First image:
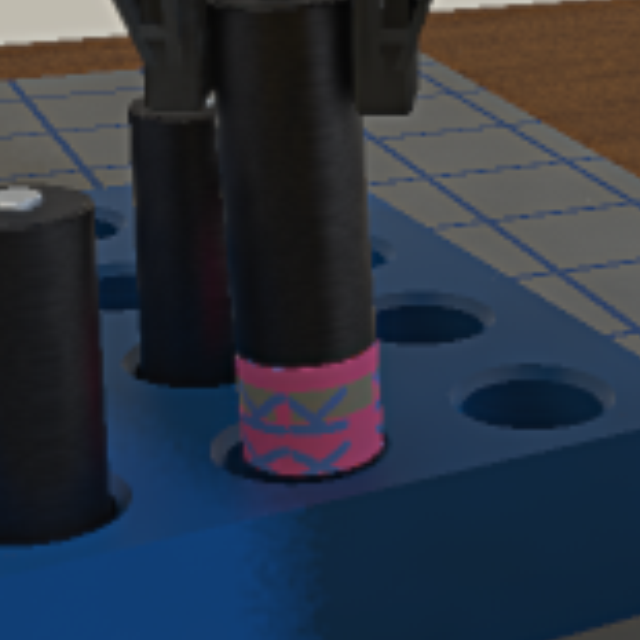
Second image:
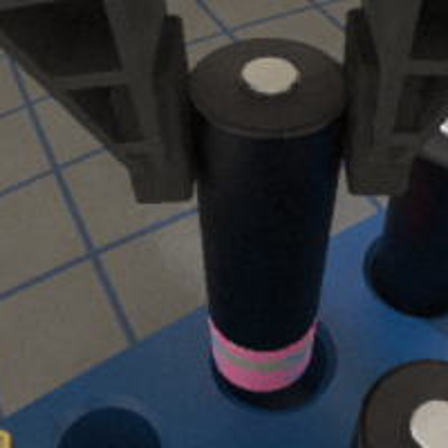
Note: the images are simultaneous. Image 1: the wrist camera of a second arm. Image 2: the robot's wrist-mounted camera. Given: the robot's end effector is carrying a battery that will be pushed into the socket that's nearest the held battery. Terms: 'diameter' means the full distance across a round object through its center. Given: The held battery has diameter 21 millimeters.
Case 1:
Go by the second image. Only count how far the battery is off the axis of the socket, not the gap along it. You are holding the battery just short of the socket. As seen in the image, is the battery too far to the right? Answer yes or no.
No
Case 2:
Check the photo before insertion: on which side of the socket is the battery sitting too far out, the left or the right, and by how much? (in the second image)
The left, 2 mm
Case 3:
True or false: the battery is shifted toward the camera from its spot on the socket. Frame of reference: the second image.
False
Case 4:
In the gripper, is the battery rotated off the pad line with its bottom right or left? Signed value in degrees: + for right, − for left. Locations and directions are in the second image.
-2.7
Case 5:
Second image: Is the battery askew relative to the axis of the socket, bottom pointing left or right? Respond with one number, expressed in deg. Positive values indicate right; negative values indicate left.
-2.7
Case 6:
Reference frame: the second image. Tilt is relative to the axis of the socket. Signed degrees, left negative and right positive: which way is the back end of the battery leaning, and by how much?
+2.7°
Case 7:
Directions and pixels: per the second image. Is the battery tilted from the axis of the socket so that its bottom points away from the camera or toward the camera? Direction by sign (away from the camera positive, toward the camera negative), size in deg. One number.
0.0
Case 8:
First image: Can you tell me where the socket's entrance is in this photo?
(300, 445)
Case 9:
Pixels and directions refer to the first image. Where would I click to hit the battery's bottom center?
(313, 447)
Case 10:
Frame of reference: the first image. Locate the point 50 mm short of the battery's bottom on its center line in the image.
(290, 129)
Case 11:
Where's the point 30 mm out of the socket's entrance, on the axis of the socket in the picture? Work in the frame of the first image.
(295, 259)
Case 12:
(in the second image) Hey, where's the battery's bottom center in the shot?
(261, 347)
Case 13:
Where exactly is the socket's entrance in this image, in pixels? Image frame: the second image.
(273, 356)
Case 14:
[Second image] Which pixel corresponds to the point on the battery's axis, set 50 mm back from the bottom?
(266, 186)
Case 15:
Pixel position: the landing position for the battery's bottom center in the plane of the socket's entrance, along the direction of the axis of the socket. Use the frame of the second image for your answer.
(262, 348)
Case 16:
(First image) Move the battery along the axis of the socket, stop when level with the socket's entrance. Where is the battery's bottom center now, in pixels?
(313, 451)
